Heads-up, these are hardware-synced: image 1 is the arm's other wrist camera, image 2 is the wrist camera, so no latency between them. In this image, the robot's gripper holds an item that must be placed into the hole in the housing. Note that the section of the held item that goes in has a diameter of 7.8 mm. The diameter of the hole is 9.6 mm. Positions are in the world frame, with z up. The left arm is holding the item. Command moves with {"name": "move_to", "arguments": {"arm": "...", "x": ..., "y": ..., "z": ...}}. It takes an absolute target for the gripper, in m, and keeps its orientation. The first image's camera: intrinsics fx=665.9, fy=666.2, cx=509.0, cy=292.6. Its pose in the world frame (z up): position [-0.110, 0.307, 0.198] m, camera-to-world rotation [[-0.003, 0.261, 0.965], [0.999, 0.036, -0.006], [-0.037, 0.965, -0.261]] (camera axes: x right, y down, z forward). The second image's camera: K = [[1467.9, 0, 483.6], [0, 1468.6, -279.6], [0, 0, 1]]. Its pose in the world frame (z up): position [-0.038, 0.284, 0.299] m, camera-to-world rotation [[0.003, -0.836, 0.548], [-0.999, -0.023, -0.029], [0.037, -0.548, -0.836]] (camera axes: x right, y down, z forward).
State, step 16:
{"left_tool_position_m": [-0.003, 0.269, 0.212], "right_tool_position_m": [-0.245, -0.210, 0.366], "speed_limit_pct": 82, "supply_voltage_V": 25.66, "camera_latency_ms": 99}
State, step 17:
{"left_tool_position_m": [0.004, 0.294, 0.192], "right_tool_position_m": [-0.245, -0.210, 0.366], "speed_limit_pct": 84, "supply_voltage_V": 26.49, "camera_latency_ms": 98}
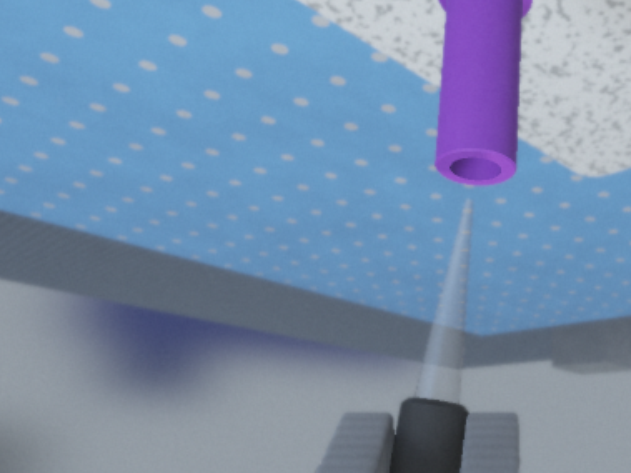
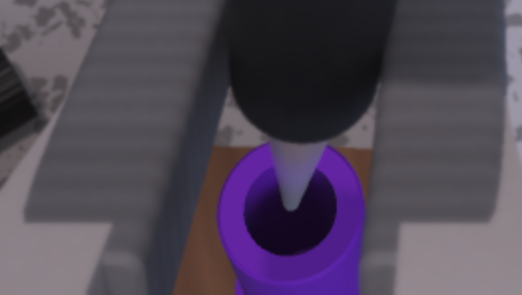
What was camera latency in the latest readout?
98 ms

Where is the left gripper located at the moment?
[0.004, 0.294, 0.192]

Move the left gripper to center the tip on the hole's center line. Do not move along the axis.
{"name": "move_to", "arguments": {"arm": "left", "x": 0.005, "y": 0.295, "z": 0.192}}

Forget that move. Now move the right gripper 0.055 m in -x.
{"name": "move_to", "arguments": {"arm": "right", "x": -0.300, "y": -0.210, "z": 0.366}}
